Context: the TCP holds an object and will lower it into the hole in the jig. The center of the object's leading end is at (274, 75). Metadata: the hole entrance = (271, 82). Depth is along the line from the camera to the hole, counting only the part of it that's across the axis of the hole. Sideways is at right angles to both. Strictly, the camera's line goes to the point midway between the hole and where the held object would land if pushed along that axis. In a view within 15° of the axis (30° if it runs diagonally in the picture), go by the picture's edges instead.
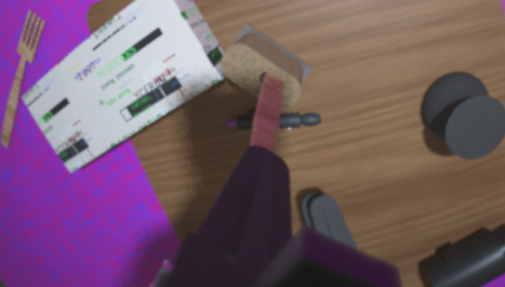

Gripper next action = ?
Swing the object's rear end 5° left and 9° towards the camera, pivoting on its leading end. Twist it 3° clockwise, as seen from its rear end. Shift the object 4.8 mm away from the camera. Then guide it straight in.
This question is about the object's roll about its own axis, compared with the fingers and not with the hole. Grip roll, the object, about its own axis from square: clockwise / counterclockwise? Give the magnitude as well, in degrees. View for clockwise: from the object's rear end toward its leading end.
0°
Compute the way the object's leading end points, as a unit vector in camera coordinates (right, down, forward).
[-0.01, -0.41, 0.91]
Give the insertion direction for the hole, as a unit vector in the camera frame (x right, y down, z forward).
[0.00, -0.24, 0.97]
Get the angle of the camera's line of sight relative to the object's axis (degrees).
26°
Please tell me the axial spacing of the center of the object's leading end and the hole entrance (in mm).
2.2 mm
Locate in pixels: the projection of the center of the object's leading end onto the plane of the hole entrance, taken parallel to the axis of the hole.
(275, 74)
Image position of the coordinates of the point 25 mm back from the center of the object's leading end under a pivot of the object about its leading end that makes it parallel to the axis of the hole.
(269, 90)
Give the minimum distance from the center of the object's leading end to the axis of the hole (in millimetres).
4.8 mm
